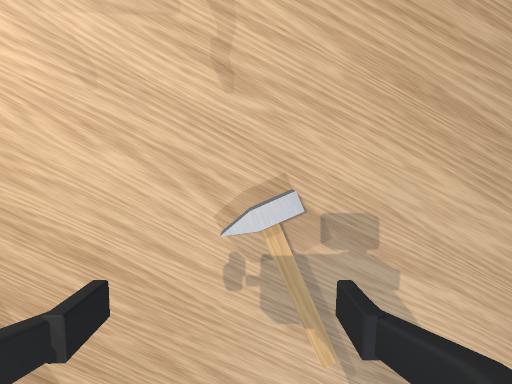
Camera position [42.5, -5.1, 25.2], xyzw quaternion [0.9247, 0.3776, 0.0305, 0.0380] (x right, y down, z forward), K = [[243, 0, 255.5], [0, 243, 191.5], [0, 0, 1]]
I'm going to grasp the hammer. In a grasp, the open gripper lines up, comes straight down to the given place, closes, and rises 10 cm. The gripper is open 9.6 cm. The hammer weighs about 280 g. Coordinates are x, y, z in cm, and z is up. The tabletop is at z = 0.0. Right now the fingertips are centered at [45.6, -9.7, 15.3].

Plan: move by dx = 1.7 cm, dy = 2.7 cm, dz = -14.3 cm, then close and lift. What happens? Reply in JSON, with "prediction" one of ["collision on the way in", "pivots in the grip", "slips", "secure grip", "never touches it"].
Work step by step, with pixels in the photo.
Open fingertips: [221, 215] and [316, 216]
Their height above the table: 0.9 cm
Way in: clear.
The fingers overlap it by 1.3 cm from their tips.
Width at the pads: 6.7 cm
Once gripped, the pads press on it head-on.
Weight: about 280 g
Center of mass: [270, 222], 0.7 cm horizontally from the middle of where it's gripped
The pads can hold that.
Answer: {"prediction": "secure grip"}
